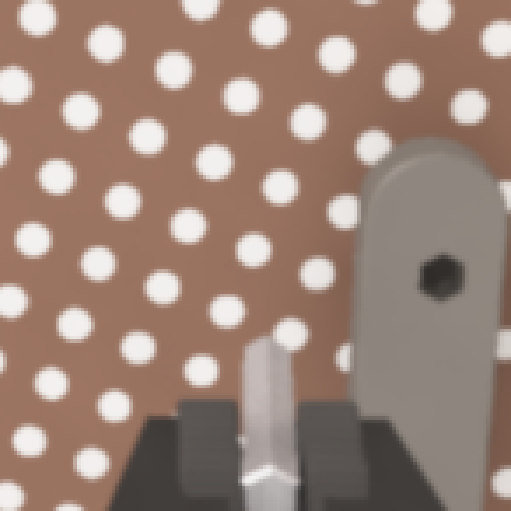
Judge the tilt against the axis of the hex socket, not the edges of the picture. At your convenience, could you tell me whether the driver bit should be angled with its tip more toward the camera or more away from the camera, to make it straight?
Toward

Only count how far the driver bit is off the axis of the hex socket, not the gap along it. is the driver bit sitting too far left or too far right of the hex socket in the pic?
too far left

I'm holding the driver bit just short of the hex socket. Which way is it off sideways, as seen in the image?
Left.

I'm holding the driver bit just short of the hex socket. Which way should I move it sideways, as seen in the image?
Right.

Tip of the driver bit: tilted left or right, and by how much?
Right by 1.7°

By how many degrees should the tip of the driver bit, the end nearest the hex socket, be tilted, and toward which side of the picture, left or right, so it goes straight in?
1.7° to the left
